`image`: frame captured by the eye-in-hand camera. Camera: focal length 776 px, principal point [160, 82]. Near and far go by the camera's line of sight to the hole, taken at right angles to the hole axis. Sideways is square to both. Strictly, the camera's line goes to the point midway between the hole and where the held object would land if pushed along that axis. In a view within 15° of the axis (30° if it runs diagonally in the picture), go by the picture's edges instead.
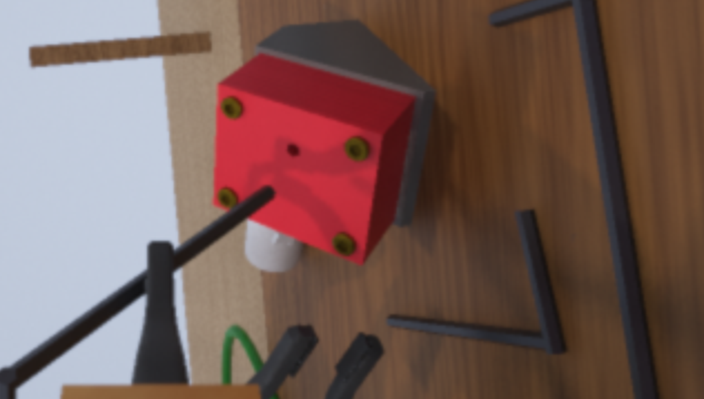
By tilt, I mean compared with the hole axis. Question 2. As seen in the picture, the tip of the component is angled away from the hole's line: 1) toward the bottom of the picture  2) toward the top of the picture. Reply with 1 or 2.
1
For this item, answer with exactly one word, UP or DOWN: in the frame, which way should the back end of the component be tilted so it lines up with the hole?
DOWN
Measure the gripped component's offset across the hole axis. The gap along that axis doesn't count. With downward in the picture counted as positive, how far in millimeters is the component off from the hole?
+3 mm
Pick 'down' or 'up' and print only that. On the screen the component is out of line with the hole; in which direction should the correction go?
up
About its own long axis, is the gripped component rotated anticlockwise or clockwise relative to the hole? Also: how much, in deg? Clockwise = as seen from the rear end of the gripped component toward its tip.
Unclear from this view: probably between 39.0 deg clockwise and 6.0 deg anticlockwise. A closer look or another angle would help.
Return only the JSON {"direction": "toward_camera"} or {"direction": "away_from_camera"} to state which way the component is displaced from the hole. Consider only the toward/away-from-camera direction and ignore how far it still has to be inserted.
{"direction": "toward_camera"}
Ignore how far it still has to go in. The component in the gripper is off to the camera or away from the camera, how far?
To the camera, 2 mm.
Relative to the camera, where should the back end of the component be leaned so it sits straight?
Toward the camera
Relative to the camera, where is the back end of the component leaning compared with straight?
Away from the camera
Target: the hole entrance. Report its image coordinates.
[293, 150]
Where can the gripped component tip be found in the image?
[270, 191]
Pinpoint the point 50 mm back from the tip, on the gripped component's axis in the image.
[127, 294]
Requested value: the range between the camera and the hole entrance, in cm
21.4 cm
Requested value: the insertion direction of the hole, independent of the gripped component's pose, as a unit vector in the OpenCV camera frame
[0.58, -0.38, 0.72]
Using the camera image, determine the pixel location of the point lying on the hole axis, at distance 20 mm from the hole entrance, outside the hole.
[257, 185]
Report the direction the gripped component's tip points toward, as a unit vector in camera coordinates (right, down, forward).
[0.68, -0.34, 0.65]
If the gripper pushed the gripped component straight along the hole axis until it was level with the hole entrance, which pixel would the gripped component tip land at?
[306, 154]
